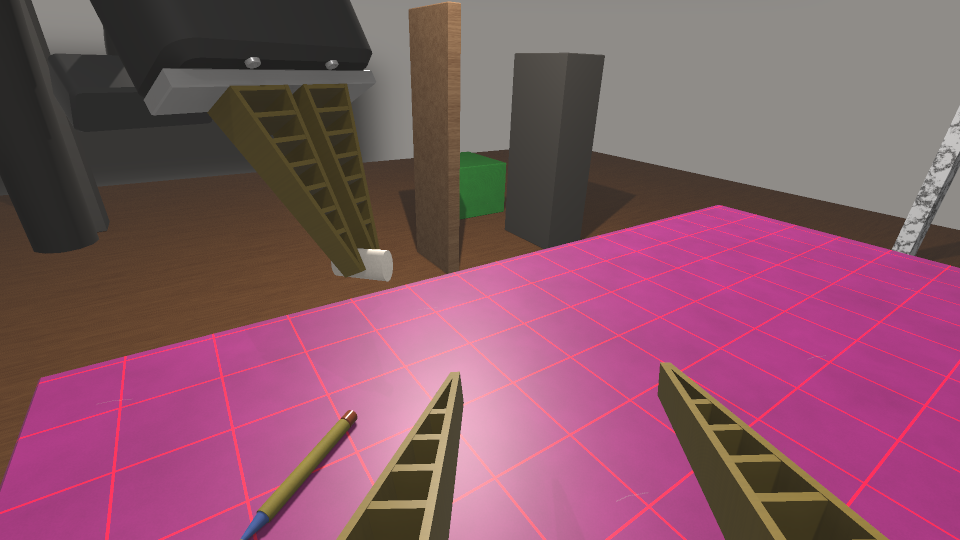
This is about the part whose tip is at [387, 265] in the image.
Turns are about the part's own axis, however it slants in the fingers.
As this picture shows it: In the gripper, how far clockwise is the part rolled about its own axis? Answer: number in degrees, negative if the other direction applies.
15
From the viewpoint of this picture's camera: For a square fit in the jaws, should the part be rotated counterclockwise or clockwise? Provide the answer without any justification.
Counterclockwise
